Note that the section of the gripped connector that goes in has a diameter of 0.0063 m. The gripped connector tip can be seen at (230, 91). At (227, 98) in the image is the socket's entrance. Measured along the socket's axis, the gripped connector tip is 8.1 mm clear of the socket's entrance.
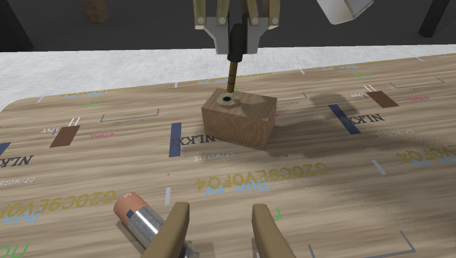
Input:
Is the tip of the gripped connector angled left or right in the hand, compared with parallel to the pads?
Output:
Left

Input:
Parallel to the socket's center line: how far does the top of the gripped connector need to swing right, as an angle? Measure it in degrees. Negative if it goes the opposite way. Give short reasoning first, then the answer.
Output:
Tip at (230, 91)
50 mm back along its center line: (238, 34)
If it were straight, that would be at (227, 34)
The difference has a component of 10.6 px right
At about 1.33 px/mm, that's 10.6 / 1.33 = 8.0 mm
Its top leans asin(8.0 / 50) = 9° that way, so its tip points left
Answer: -9

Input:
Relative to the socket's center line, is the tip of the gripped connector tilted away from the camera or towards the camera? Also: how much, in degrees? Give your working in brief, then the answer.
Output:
If it were straight, the gripped connector would be seen about 58° from end-on
It's seen about 60° from end-on
Its top leans 60 - 58 = 2° away from the camera, so its tip points towards the camera
Answer: 2° towards

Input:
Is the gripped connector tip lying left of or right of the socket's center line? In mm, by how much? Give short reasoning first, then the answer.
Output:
Tip at (230, 91), socket at (227, 98)
Gap along the axis ≈ 8.1 mm
Pushed straight in, it lands at (230, 99)
Its miss has a component of 3.5 px right
Scale that way ≈ 1.1 px/mm
Offset = 3.5 / 1.1 = 3.2 mm
Answer: 3.2 mm right

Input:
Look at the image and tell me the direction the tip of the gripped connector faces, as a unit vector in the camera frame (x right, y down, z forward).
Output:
[-0.11, 0.77, 0.62]

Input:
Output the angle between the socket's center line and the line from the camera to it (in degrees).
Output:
57

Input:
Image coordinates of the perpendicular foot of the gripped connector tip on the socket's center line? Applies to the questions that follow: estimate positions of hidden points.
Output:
(226, 91)

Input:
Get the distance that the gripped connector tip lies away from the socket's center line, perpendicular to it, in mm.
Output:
3.3
